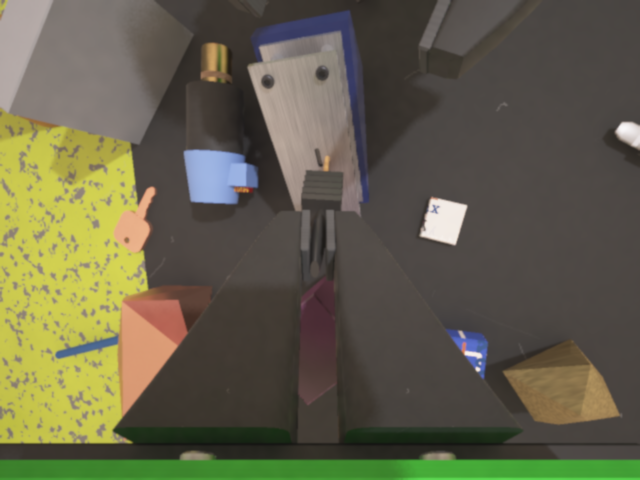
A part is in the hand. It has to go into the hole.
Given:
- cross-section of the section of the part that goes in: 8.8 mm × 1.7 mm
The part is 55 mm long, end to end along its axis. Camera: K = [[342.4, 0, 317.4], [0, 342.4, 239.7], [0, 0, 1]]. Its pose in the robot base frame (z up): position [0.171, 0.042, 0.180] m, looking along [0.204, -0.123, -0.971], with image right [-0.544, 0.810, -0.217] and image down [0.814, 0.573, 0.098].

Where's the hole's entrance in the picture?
(318, 157)

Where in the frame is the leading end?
(327, 164)

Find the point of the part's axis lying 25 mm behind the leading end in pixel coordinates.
(322, 203)

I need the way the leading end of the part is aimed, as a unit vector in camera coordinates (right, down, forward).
[0.08, -0.71, 0.70]

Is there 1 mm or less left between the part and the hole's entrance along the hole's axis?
Yes

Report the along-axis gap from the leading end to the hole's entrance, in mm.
0

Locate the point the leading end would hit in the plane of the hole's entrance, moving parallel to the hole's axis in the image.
(327, 164)

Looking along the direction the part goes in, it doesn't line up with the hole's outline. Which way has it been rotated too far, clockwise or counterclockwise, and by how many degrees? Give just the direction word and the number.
clockwise 11

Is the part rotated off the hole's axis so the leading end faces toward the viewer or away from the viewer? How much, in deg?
4° away

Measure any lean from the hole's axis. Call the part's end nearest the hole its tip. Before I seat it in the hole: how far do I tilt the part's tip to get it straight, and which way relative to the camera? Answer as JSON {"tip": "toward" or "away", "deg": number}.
{"tip": "toward", "deg": 4}

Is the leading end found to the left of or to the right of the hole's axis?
Right

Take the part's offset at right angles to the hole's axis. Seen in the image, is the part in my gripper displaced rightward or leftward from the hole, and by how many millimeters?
Rightward, 4 mm

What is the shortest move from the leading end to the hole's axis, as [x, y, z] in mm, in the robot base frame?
[-0.3, -3.7, 2.3]

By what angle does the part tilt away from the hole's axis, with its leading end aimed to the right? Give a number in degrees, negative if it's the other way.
-1

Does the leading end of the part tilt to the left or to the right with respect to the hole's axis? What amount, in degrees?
1° left

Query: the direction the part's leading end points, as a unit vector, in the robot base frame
[-0.48, -0.42, -0.77]

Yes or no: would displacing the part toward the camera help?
Yes

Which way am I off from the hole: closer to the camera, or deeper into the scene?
Deeper into the scene.

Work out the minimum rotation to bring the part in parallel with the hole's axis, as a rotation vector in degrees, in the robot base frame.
[-1, 4, -2]

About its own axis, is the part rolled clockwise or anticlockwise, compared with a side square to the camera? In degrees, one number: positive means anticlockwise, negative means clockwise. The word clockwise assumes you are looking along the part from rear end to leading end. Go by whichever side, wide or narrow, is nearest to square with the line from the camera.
4
